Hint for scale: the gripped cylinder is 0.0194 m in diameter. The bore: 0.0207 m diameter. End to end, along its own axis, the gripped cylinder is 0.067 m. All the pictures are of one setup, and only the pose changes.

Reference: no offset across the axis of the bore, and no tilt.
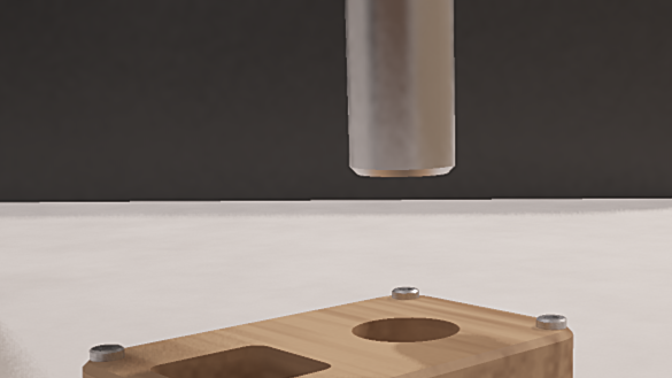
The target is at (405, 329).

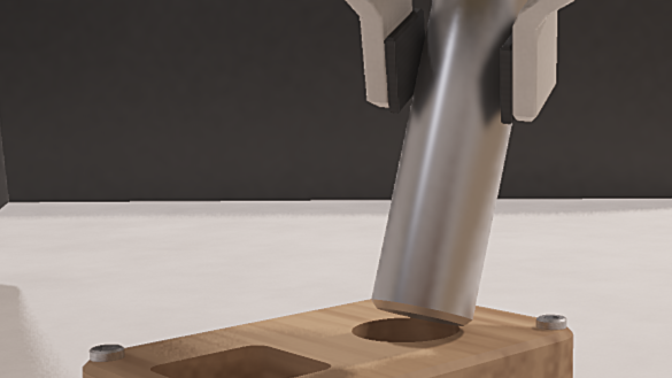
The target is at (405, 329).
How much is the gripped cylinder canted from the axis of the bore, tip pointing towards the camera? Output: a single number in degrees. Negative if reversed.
15.7
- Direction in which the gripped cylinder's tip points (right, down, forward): [-0.20, 0.98, -0.07]

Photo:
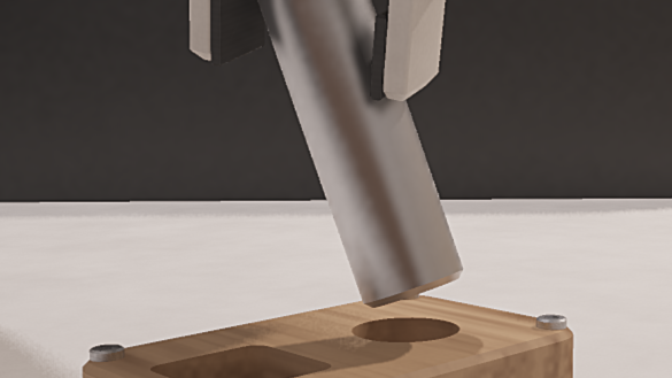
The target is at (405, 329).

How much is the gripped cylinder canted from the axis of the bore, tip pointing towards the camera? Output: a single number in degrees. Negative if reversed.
8.7
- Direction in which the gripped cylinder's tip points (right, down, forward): [0.33, 0.94, 0.06]

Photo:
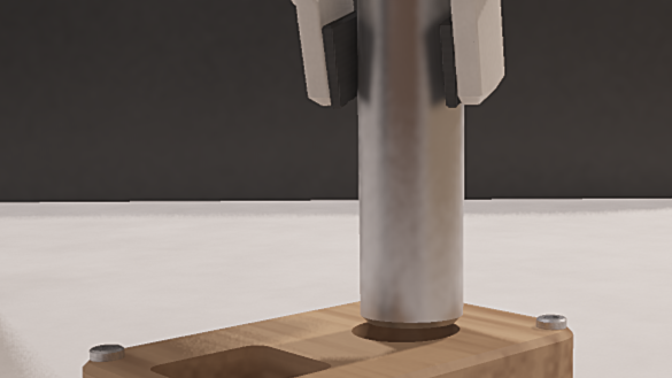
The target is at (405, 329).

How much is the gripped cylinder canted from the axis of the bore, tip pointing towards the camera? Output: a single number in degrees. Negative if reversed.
2.7
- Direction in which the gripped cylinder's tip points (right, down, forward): [0.00, 0.99, 0.16]

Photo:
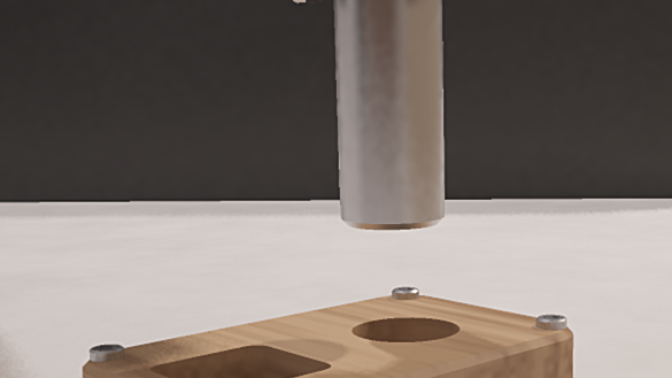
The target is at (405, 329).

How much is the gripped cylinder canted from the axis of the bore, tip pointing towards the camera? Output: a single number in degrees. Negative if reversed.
-0.2
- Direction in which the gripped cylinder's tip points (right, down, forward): [0.01, 0.98, 0.21]

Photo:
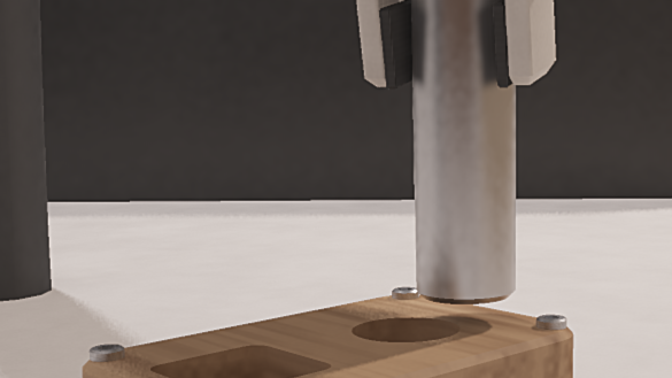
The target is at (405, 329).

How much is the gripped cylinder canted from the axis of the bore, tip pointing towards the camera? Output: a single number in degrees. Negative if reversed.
0.0
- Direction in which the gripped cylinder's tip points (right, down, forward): [0.01, 0.98, 0.20]

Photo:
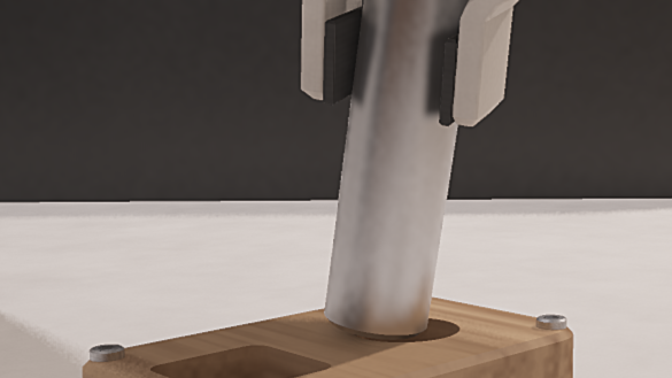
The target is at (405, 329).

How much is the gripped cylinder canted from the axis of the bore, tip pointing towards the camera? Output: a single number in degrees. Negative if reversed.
-2.9
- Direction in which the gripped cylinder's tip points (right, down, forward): [-0.15, 0.96, 0.25]

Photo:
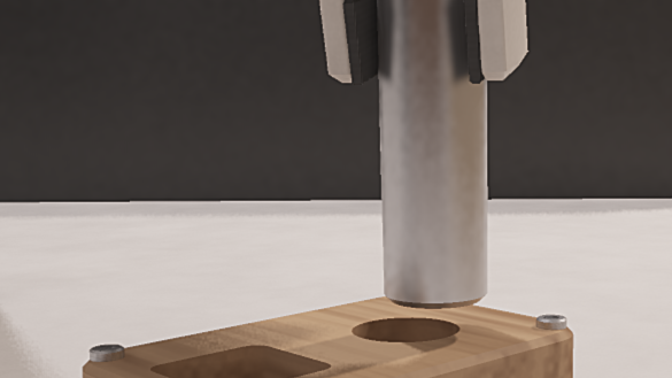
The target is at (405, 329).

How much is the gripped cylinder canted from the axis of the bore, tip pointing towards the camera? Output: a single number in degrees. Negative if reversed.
0.0
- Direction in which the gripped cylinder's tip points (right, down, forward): [0.01, 0.98, 0.20]
